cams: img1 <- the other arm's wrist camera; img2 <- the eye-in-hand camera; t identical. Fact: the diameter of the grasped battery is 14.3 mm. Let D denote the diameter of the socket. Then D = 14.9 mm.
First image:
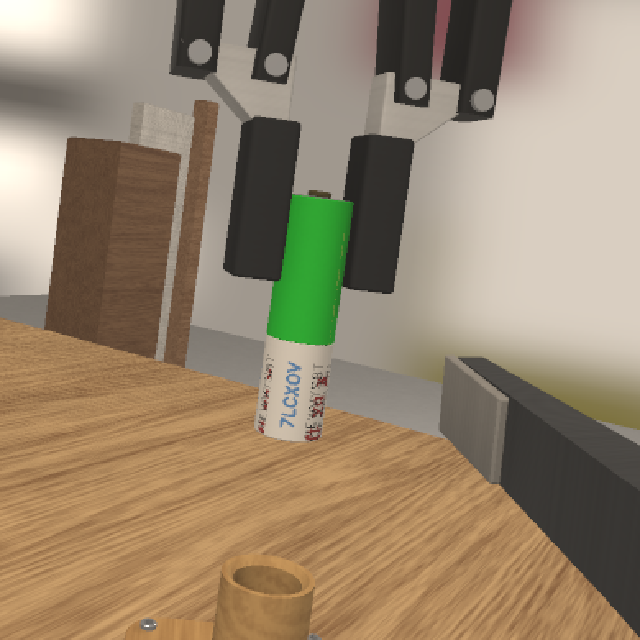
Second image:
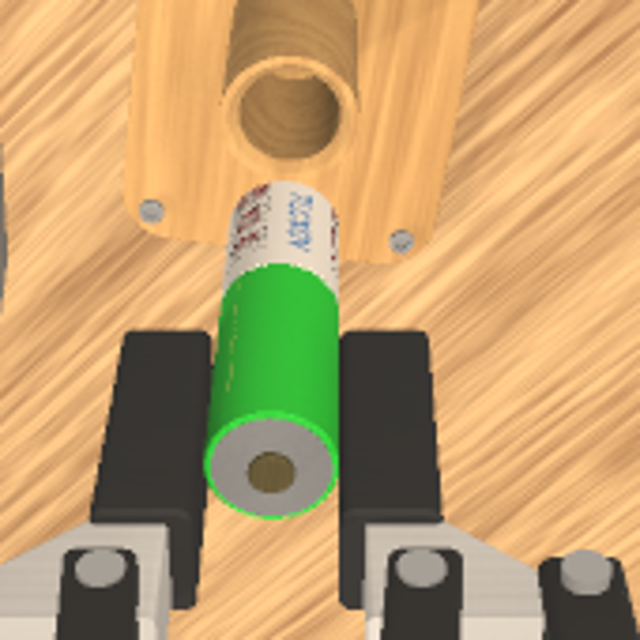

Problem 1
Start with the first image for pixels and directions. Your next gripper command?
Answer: It's lined up and straight, so push it straight in.
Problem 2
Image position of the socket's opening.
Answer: (268, 574)
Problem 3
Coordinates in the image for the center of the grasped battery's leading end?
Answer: (287, 432)
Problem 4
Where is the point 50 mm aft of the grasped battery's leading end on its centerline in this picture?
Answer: (319, 197)
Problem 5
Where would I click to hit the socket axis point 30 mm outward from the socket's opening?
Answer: (287, 437)
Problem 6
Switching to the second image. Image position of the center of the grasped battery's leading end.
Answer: (284, 228)
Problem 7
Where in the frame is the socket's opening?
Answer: (289, 119)
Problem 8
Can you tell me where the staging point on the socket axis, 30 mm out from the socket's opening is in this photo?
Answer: (283, 224)
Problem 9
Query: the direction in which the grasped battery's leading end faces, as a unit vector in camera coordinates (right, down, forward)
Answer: [0.00, -0.52, 0.85]
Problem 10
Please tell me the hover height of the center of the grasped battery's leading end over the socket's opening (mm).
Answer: 30.9 mm
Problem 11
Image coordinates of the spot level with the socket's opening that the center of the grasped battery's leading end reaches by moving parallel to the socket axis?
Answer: (290, 119)
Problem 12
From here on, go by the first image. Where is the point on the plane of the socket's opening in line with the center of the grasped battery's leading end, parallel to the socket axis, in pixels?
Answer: (267, 574)
